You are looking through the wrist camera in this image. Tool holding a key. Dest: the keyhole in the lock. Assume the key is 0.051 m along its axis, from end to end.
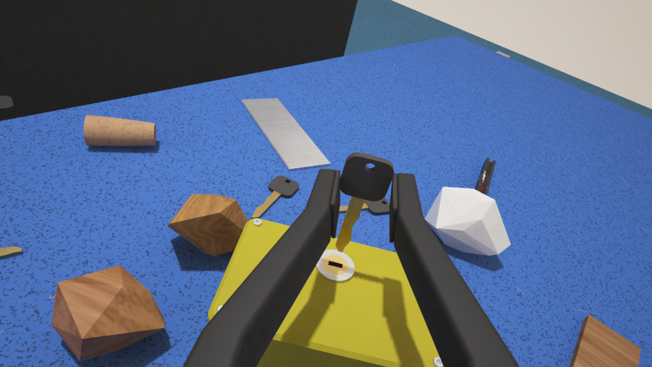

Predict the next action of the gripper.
It's lined up and straight, so slide it straight in.

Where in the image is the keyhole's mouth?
(335, 264)

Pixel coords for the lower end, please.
(340, 250)

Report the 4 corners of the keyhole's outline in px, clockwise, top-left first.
(328, 260), (342, 264), (342, 268), (328, 264)

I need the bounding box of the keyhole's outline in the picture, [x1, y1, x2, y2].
[328, 260, 342, 268]

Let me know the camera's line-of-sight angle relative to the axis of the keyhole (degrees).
43

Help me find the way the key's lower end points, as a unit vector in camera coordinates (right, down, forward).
[-0.22, 0.78, 0.59]

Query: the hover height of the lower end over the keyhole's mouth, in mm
9.8

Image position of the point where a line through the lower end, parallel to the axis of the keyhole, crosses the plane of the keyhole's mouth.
(335, 264)
